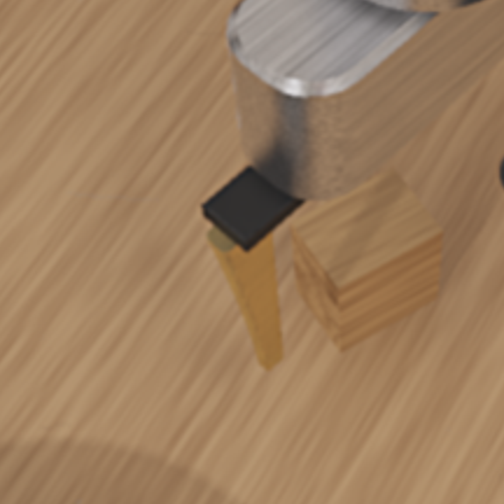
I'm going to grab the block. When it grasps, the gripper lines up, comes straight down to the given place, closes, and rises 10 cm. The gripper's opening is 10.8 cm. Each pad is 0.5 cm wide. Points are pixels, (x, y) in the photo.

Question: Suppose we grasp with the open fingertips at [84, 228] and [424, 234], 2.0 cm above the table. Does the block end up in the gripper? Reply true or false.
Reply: false
